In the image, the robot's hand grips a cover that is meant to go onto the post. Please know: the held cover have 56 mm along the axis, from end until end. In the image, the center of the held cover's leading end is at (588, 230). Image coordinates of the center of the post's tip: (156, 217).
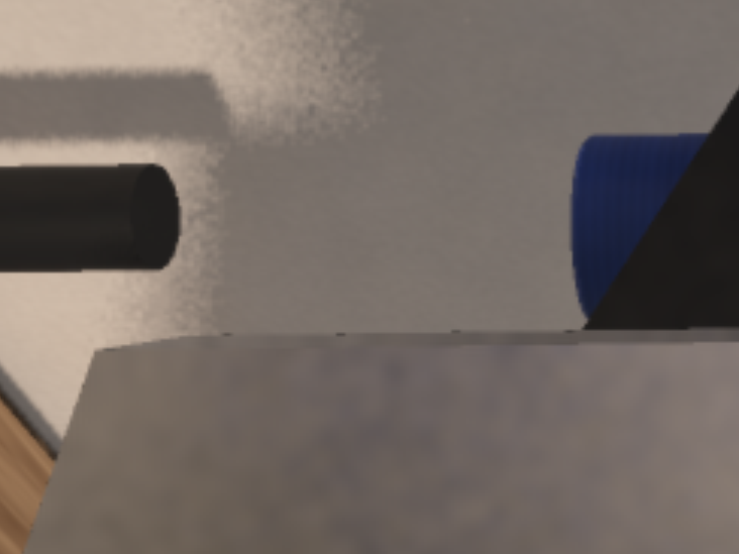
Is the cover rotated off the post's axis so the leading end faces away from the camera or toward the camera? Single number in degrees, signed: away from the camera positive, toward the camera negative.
0

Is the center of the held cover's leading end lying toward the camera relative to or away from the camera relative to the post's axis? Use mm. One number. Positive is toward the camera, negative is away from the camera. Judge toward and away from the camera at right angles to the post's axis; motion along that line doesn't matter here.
-1.2

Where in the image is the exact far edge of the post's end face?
(180, 217)

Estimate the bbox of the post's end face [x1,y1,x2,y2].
[130, 163, 180, 270]

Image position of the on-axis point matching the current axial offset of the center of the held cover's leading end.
(583, 210)

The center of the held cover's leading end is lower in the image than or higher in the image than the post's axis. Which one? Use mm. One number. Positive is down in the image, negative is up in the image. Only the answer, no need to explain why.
+1.0

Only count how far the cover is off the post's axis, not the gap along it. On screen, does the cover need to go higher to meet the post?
Yes

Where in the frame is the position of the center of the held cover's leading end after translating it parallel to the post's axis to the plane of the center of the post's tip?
(167, 236)
